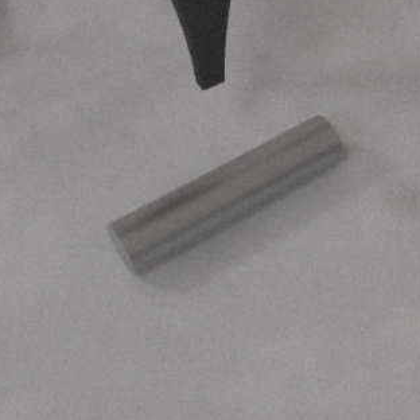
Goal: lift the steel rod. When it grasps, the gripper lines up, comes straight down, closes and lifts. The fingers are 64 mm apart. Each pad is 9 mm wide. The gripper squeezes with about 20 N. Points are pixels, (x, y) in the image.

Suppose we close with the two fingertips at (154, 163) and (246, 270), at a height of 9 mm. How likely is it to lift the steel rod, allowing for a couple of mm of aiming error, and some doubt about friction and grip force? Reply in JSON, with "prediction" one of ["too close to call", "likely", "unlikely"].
{"prediction": "likely"}
